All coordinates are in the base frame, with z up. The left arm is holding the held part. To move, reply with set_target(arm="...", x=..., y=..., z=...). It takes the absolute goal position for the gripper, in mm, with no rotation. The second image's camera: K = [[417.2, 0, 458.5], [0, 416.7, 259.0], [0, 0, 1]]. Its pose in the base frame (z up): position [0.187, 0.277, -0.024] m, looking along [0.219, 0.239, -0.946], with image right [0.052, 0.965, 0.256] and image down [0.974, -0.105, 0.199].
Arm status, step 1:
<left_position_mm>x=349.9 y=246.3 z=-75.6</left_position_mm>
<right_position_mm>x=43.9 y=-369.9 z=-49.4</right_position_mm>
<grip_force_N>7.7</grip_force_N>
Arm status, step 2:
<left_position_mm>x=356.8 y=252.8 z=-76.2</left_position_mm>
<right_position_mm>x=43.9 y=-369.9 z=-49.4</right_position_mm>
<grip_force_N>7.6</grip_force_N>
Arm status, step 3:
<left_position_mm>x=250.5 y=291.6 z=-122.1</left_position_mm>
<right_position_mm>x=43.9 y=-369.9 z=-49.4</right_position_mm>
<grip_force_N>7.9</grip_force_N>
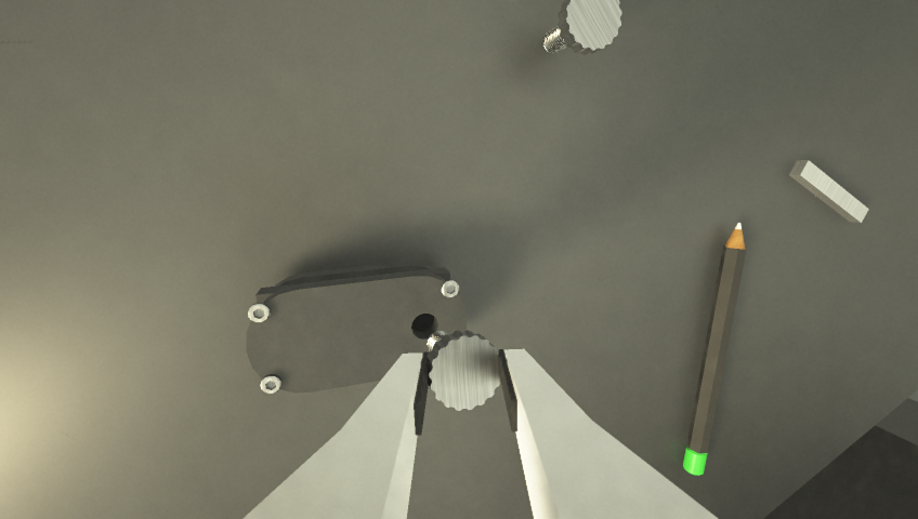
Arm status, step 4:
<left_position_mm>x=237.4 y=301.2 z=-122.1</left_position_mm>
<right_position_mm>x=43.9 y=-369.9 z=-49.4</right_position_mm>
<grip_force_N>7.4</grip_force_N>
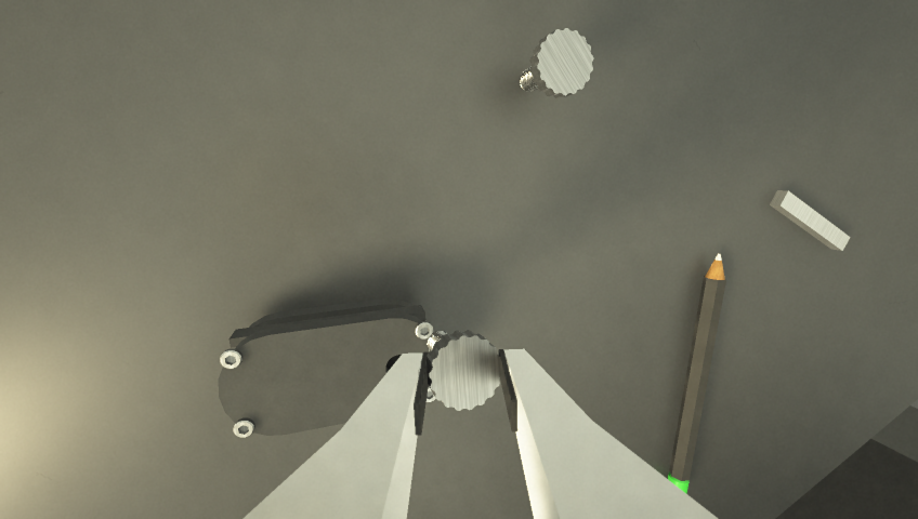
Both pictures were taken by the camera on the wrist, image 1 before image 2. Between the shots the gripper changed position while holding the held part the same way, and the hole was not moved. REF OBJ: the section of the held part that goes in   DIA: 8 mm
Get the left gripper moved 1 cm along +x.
set_target(arm="left", x=247.4, y=301.2, z=-122.1)
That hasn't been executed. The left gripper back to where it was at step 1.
set_target(arm="left", x=349.9, y=246.3, z=-75.6)
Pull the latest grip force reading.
7.4 N
